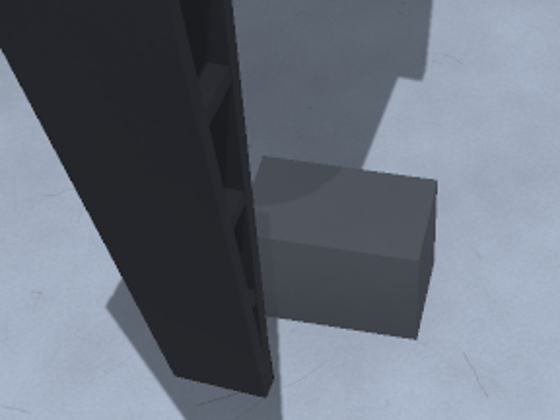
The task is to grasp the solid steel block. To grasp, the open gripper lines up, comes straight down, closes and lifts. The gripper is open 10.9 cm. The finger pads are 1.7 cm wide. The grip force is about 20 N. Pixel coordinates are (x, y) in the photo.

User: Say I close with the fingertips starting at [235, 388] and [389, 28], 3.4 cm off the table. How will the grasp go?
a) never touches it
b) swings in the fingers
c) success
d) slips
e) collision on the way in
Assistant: a
